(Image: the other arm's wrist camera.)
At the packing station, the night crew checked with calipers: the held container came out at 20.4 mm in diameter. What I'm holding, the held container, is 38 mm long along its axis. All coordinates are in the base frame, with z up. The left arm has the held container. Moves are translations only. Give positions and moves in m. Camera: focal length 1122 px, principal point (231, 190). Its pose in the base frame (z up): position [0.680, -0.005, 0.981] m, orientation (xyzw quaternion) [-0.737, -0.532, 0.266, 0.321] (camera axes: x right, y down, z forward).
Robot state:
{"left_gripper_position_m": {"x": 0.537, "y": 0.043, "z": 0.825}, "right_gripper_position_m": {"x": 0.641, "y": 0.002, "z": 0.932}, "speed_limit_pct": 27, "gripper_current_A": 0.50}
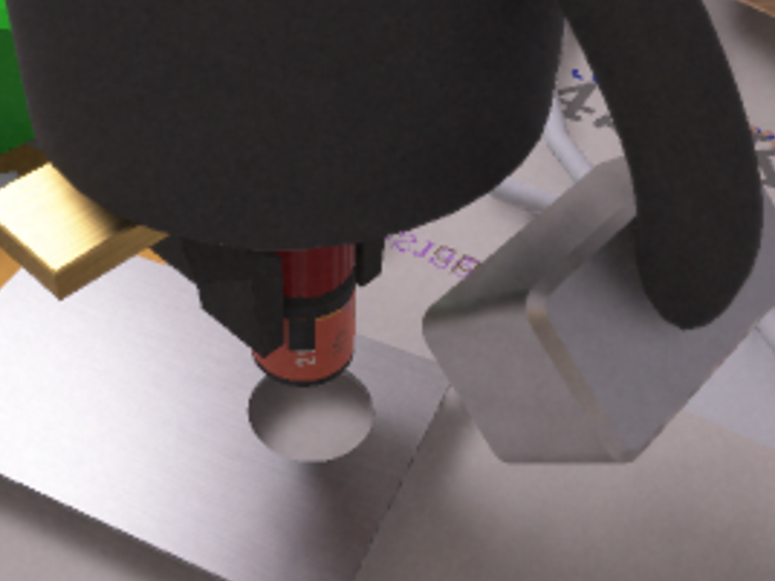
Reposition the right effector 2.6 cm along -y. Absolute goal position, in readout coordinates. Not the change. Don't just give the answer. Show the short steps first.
Now at {"x": 0.641, "y": 0.002, "z": 0.932}
Move by {"x": 0.000, "y": -0.026, "z": 0.000}
x: 0.641 + 0.000 = 0.641
y: 0.002 - 0.026 = -0.024
z: 0.932 + 0.000 = 0.932
So: {"x": 0.641, "y": -0.024, "z": 0.932}
